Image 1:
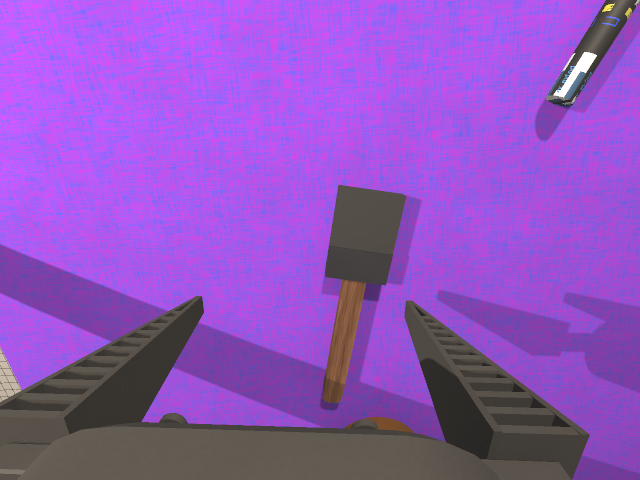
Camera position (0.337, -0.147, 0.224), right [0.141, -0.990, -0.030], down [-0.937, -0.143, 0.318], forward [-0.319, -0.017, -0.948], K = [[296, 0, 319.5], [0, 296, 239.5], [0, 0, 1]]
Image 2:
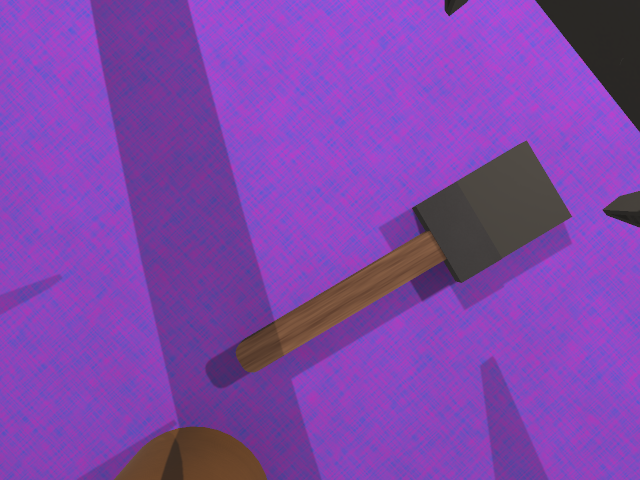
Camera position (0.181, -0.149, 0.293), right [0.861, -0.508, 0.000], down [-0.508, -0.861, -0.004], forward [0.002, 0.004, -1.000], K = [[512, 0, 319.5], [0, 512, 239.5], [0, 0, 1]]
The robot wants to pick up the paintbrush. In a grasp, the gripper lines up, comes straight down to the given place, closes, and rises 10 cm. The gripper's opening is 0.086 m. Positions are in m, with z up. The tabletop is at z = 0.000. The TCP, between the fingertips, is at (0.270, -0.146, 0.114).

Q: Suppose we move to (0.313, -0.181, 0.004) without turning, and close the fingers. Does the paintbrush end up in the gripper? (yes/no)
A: no

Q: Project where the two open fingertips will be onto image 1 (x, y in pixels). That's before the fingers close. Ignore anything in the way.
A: (311, 181) and (429, 183)

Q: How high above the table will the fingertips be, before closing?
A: 0.004 m
